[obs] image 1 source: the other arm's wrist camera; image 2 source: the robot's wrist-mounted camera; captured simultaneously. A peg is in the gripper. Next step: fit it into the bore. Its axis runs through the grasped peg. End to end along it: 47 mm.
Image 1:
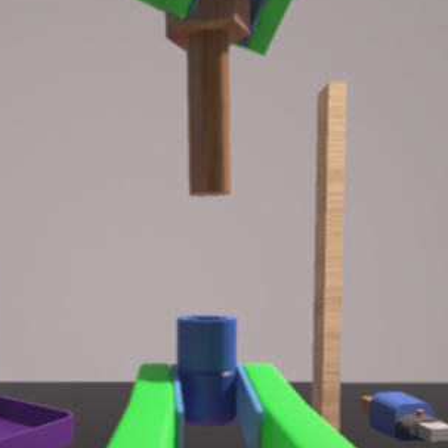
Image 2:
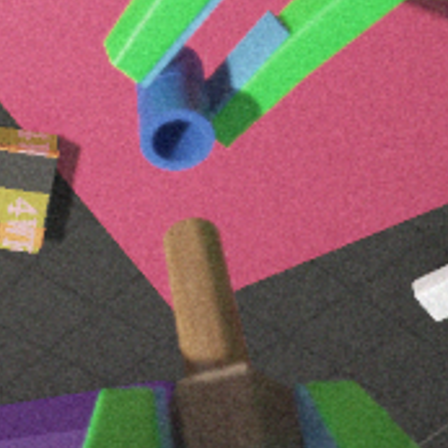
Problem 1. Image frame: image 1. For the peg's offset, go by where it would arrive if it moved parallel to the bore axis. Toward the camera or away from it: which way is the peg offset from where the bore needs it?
Toward

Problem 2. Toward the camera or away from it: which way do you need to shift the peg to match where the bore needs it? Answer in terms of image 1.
Away

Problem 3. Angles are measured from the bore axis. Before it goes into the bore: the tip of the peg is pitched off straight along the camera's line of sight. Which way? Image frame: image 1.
Away from the lens
